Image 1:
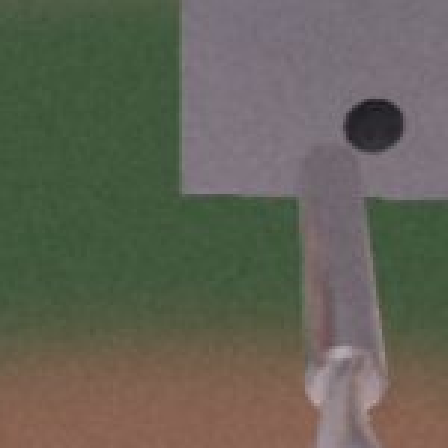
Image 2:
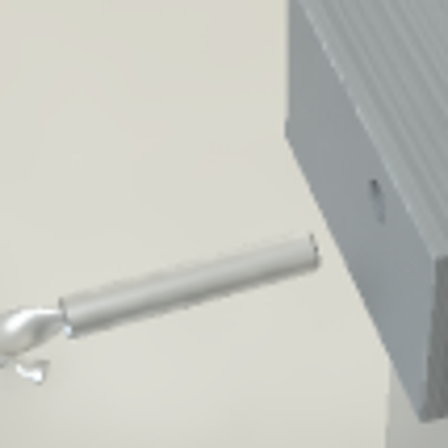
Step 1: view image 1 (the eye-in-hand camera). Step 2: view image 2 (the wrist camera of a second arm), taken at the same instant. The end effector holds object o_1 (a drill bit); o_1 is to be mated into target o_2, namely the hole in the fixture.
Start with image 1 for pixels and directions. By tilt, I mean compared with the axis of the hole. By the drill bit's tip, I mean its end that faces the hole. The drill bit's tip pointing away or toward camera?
away

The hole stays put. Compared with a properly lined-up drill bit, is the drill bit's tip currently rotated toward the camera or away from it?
The tip is rotated 3° away from the camera.

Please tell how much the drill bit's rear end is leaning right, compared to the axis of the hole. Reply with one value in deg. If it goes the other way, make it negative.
-1

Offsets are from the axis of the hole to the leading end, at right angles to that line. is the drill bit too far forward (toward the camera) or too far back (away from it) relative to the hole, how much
too far forward, 1.7 mm

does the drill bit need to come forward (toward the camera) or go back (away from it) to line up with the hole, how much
back, 1.7 mm
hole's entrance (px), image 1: (374, 126)
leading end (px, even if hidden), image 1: (328, 169)
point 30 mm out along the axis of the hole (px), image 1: (408, 306)
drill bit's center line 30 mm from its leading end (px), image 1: (344, 365)
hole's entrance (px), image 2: (377, 201)
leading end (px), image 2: (314, 249)
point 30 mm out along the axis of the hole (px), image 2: (147, 253)
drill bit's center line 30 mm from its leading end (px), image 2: (80, 314)
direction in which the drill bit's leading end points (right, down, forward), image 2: [0.95, -0.26, 0.15]
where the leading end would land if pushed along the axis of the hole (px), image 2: (391, 232)
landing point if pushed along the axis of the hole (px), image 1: (322, 118)
